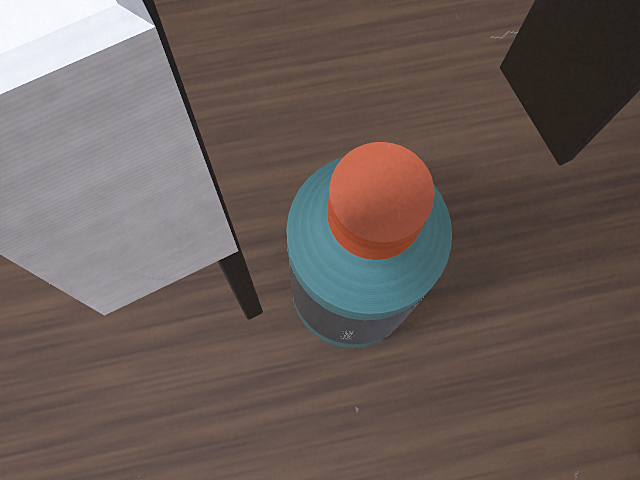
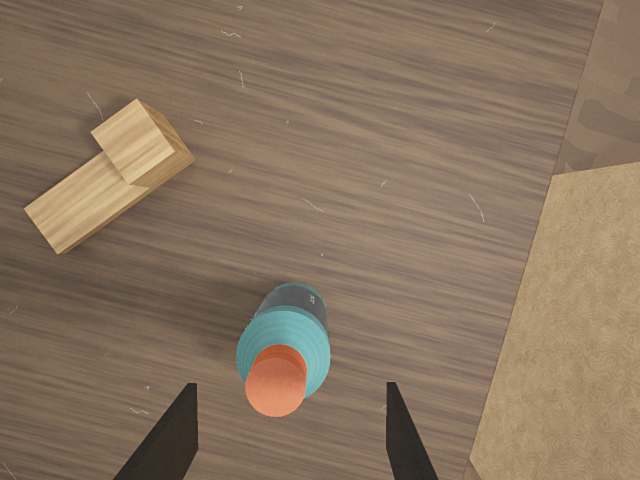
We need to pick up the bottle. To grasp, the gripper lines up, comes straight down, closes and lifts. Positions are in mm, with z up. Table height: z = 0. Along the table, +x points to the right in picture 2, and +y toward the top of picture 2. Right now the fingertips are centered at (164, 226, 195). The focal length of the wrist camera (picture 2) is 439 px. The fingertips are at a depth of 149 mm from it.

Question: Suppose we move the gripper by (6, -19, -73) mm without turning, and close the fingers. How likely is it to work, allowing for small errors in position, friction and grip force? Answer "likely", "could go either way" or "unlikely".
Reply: could go either way

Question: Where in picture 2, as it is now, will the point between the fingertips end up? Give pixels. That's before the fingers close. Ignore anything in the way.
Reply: (313, 386)
